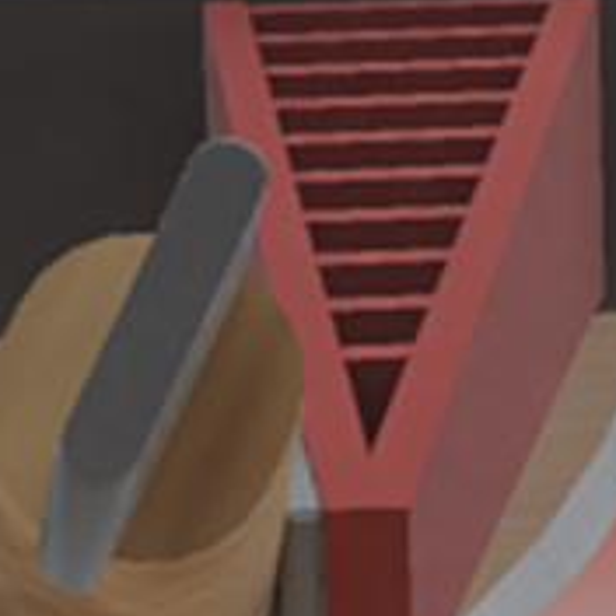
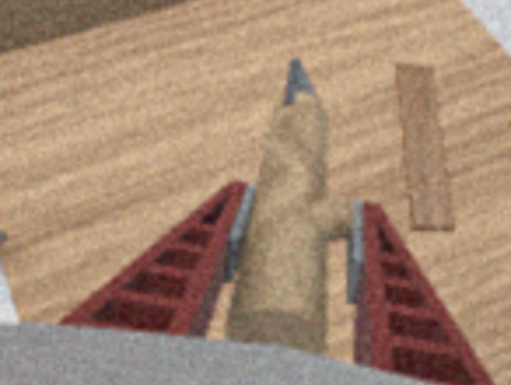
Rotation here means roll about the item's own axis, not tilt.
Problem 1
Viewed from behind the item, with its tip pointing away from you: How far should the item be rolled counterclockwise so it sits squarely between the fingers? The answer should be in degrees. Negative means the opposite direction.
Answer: -27
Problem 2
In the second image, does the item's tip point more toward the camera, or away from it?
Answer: Away
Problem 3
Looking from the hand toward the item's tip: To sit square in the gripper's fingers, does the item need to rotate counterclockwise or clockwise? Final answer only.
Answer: Clockwise
